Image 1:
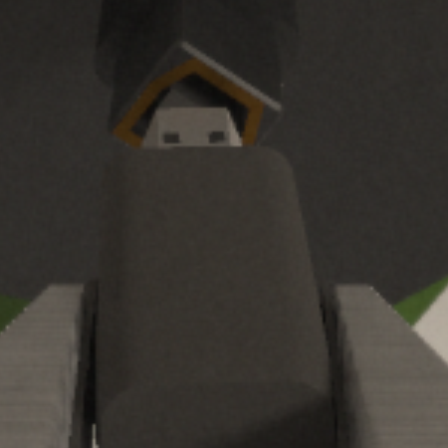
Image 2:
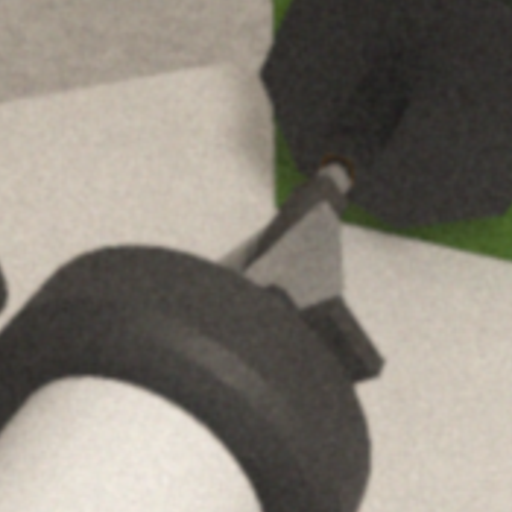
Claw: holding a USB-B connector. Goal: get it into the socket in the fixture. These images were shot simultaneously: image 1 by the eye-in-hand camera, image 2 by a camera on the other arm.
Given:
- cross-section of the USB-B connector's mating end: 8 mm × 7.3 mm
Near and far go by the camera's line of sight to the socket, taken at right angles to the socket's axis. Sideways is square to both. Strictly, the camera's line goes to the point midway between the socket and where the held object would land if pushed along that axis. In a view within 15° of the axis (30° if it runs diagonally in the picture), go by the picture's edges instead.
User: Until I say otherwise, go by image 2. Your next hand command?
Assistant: Swing the USB-B connector's rear end 3 degrees away from the viewer, pivoting on its leading end. Twist it 36 degrees clockwise, as seen from its rear end. Move the USB-B connector 0.5 mm toward the viewer. Then push it straight in.
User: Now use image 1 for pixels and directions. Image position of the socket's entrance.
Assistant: (195, 123)
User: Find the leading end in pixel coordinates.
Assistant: (191, 148)
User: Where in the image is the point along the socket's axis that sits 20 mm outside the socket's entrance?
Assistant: (193, 255)
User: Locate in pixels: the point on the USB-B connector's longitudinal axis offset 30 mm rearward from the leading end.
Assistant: (208, 357)
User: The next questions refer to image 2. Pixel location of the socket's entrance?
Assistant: (337, 169)
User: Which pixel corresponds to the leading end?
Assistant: (334, 176)
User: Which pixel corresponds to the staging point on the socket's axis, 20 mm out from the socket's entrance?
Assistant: (315, 205)
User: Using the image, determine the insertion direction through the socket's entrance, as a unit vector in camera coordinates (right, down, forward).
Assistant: [0.38, -0.40, 0.83]
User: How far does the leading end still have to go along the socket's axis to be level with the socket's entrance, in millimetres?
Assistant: 3.3 mm
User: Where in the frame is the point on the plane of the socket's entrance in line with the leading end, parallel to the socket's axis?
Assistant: (337, 171)
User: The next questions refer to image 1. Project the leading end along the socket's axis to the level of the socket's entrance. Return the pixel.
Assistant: (191, 128)
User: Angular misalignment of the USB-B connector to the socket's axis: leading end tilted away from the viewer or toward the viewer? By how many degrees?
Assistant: away, 2 degrees
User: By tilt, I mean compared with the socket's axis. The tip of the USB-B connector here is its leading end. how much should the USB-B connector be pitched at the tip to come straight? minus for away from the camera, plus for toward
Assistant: +2°
